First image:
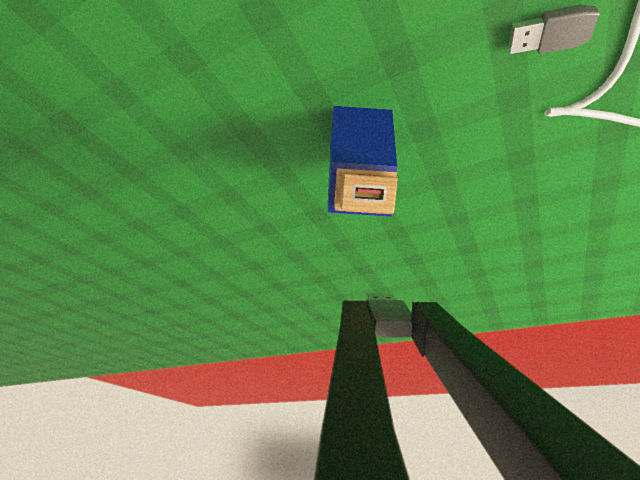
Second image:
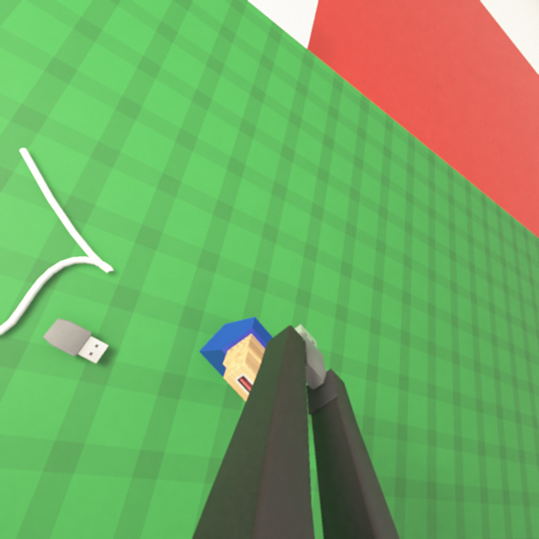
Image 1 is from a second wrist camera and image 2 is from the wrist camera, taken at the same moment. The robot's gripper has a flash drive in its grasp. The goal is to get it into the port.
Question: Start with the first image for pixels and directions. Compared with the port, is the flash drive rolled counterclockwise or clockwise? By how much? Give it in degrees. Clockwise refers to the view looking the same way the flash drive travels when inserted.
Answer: Counterclockwise, 3°
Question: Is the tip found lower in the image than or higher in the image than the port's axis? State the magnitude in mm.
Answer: Lower, 44.5 mm
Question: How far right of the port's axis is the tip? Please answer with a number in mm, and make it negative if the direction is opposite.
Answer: 4.7
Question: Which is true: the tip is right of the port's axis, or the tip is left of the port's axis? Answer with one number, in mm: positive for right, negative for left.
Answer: 4.7
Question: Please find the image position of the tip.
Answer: [379, 298]
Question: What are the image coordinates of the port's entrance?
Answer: [369, 193]
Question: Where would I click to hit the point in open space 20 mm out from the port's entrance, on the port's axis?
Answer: [376, 197]
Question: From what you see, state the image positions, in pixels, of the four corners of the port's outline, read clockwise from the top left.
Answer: [355, 187], [384, 188], [383, 200], [354, 198]
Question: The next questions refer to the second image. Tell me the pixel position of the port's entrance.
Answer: [247, 385]
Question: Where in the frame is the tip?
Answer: [305, 335]
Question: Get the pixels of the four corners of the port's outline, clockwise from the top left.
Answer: [236, 379], [243, 375], [258, 391], [251, 395]
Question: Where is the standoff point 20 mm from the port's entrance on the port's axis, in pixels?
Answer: [241, 411]
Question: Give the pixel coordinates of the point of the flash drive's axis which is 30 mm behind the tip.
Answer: [308, 371]
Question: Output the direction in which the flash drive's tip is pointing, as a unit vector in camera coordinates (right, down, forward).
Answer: [0.06, -0.27, 0.96]
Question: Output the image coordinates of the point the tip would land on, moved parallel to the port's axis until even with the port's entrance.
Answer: [304, 330]
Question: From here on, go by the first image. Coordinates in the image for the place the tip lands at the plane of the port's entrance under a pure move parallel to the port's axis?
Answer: [377, 293]
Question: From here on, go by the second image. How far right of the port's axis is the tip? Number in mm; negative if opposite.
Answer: 26.8
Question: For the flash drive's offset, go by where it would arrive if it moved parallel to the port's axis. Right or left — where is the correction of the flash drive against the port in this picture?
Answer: Left
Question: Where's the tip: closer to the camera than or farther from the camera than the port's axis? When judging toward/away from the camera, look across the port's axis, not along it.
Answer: Closer
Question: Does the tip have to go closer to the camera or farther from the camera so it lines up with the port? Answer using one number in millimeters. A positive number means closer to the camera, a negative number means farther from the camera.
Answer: -35.8
